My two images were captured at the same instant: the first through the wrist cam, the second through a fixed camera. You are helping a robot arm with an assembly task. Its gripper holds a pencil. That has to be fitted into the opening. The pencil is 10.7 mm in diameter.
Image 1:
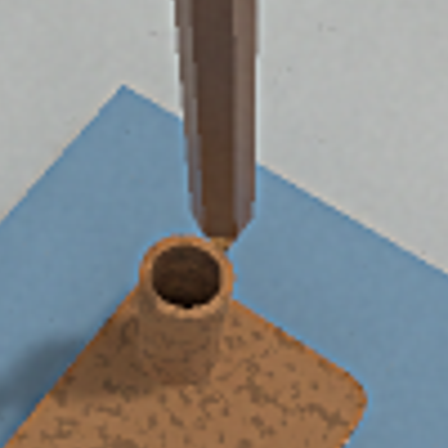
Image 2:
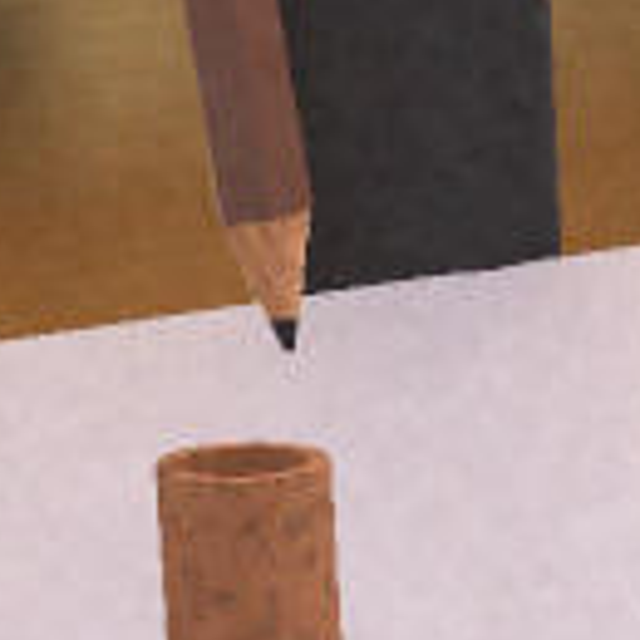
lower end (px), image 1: (223, 250)
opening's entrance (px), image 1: (186, 275)
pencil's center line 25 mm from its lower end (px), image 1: (221, 185)
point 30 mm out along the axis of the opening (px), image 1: (198, 198)
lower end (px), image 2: (289, 350)
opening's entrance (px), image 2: (242, 461)
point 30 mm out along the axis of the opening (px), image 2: (225, 179)
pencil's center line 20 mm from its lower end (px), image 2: (255, 162)
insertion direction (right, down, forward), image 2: [0.08, 0.99, 0.12]
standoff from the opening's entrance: 12 mm
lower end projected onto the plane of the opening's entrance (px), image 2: (296, 464)
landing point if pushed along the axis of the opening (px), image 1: (217, 279)
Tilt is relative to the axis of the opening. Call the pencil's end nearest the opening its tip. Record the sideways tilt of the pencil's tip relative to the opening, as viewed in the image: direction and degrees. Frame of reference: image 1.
Right, 6°
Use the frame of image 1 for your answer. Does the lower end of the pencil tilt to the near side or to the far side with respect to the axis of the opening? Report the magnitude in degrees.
far side, 3°
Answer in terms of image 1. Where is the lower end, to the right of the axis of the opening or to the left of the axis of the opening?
right
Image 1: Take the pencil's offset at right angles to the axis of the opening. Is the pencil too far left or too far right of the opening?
right
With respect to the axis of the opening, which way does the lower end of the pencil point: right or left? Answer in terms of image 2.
right
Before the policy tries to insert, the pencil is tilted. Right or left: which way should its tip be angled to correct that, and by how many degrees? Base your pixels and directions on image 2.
Left, 6 degrees
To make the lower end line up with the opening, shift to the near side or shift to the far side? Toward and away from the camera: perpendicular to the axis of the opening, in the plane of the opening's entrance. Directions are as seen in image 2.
far side
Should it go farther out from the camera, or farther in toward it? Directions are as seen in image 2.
Farther out from the camera, 2 mm.
